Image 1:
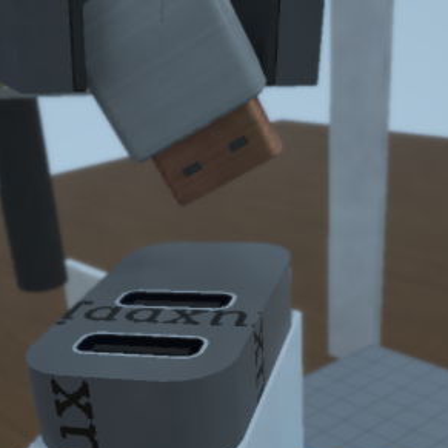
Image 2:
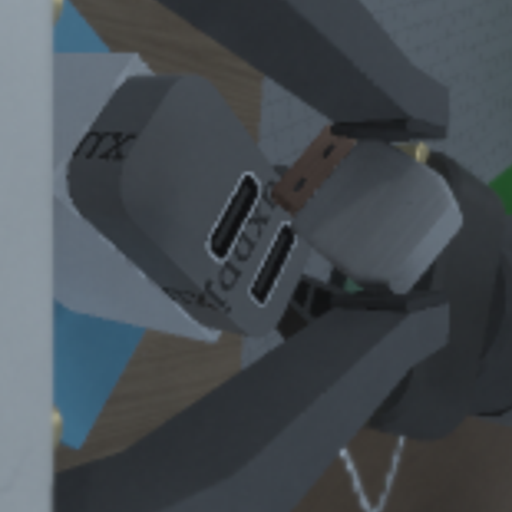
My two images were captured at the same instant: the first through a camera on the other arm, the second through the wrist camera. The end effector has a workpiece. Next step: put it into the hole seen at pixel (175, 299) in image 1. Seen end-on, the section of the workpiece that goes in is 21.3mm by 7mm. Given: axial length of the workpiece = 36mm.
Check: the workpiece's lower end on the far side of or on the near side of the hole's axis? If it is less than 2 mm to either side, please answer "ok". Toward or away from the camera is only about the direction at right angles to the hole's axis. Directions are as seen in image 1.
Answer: far side
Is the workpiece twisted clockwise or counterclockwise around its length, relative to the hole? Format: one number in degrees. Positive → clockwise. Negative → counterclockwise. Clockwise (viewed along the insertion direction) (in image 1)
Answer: -10
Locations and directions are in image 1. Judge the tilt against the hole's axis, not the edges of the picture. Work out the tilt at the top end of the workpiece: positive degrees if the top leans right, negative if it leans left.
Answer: -25°
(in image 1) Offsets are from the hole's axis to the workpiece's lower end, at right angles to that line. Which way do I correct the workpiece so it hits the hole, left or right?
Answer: left
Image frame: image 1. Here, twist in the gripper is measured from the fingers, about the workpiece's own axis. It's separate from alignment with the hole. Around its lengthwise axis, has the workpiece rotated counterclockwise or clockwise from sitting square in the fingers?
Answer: clockwise
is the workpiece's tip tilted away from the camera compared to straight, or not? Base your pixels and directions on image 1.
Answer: yes
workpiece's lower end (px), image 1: [229, 176]
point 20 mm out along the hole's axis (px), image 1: [164, 193]
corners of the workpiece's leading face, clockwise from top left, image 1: [181, 196], [282, 142], [282, 153], [178, 209]
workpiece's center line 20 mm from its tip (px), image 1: [173, 73]
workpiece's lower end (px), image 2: [305, 164]
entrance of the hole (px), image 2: [234, 216]
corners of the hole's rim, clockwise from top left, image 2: [247, 170], [261, 189], [222, 263], [205, 246]
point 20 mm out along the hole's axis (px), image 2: [305, 224]
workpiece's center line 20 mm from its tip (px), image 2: [368, 209]
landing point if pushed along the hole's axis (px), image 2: [232, 158]
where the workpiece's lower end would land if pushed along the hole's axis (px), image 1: [235, 282]
